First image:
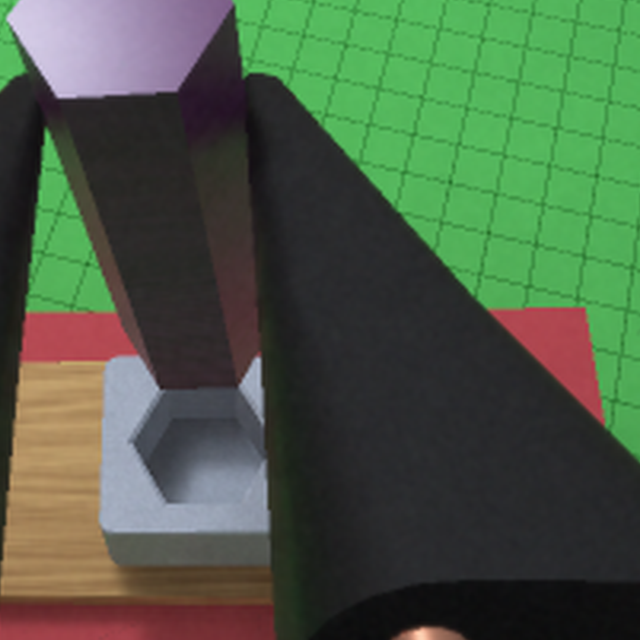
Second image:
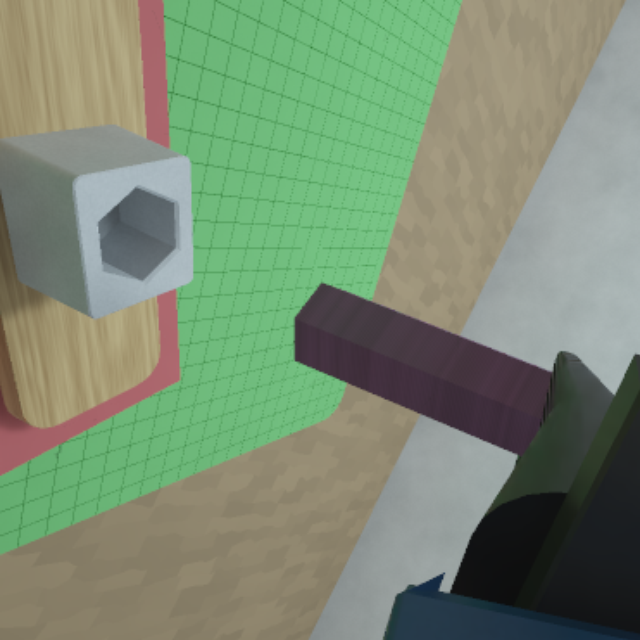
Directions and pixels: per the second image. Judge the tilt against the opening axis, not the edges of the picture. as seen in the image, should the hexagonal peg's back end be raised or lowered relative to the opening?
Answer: it should be lowered.
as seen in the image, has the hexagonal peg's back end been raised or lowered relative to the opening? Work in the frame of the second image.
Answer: it's been raised.
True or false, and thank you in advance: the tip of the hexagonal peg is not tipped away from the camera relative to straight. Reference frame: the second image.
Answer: False
